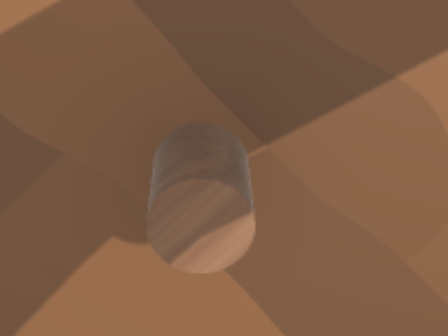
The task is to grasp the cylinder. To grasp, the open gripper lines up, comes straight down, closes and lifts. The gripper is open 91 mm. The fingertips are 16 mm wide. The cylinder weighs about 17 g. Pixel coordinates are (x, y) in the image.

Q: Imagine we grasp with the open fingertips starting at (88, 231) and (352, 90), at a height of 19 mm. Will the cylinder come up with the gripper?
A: Yes
